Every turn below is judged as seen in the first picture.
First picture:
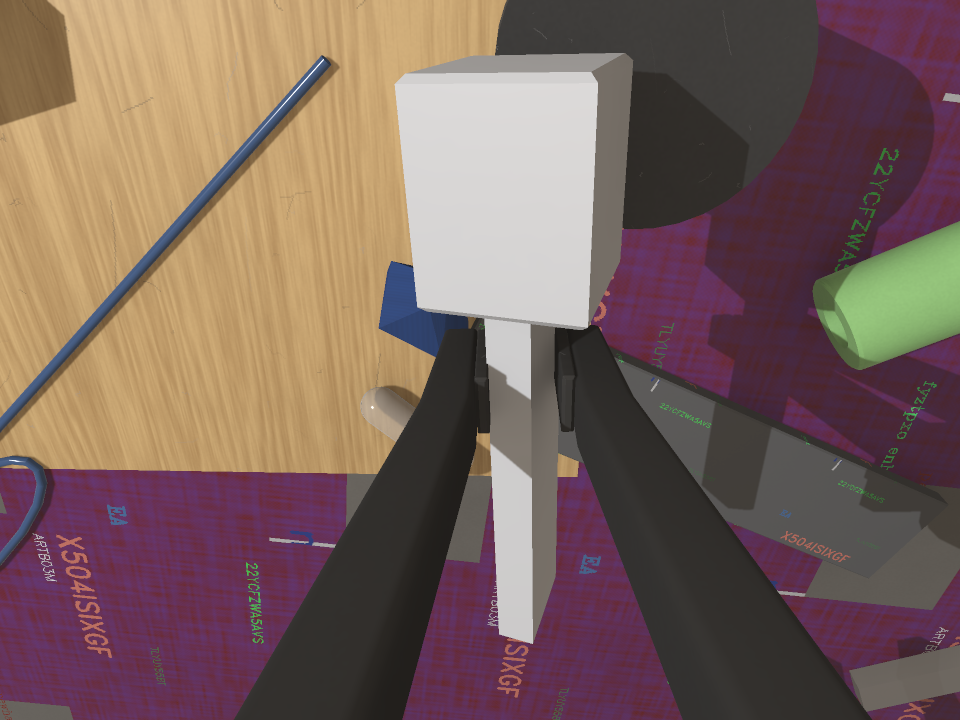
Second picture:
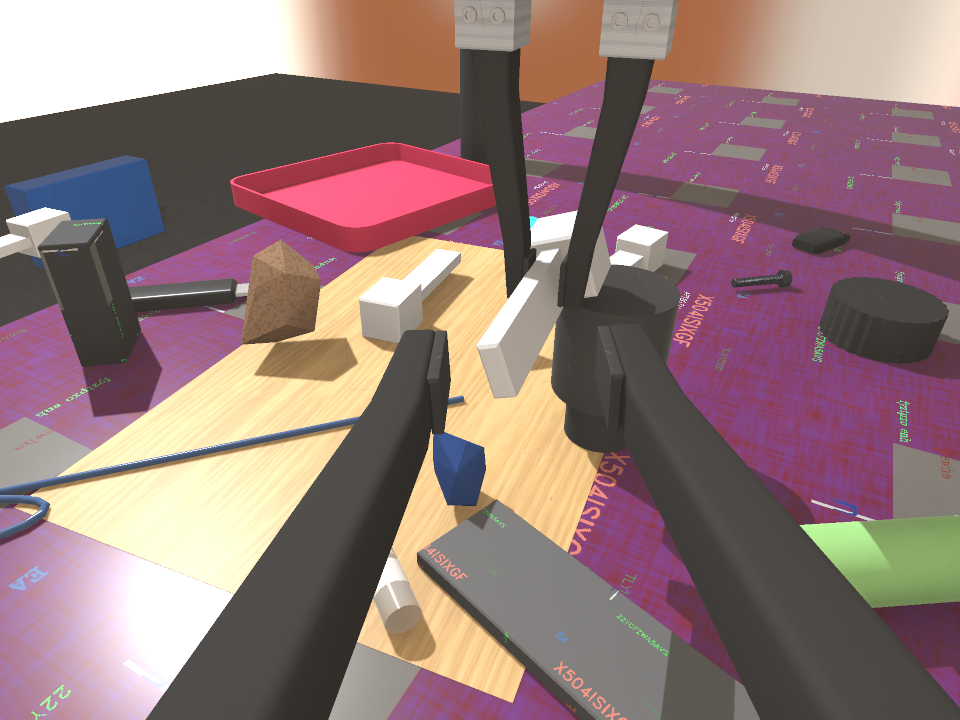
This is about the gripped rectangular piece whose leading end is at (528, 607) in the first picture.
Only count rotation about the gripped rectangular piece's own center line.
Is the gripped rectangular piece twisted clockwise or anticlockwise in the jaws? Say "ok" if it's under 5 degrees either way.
clockwise
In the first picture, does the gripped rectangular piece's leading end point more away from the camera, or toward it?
away
